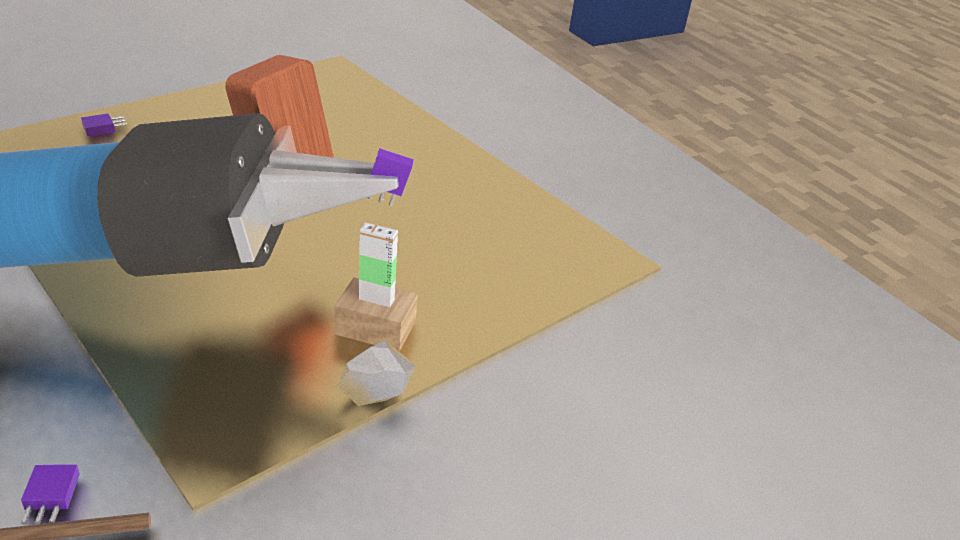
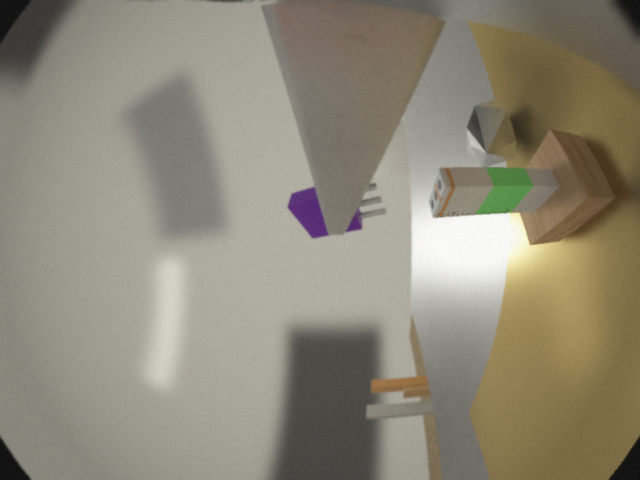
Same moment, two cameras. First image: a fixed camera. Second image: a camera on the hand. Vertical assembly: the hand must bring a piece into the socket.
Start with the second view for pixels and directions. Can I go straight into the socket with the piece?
Not yet. Swing the piece's tail end 7° up in the image and 13° towards the camera, pivoting on its leading end. Turn it 14° clockwise, as seen from its tail end. Then push it straight in.

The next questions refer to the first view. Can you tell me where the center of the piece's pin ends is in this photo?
(380, 201)

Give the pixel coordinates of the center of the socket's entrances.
(378, 229)

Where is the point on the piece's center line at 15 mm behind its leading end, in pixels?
(389, 176)

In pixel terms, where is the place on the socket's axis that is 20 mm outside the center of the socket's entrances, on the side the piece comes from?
(380, 193)

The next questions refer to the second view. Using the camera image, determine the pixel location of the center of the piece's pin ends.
(381, 198)

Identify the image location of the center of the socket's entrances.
(435, 195)

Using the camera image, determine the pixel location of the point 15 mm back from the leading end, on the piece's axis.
(333, 209)

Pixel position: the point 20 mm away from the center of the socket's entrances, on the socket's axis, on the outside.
(367, 199)

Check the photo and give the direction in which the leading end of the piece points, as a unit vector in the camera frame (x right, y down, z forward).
[0.89, -0.16, -0.43]

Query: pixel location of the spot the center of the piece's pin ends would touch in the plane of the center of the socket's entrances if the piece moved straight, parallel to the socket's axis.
(435, 194)

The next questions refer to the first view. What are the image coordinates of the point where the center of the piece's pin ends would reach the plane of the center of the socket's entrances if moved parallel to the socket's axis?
(379, 229)
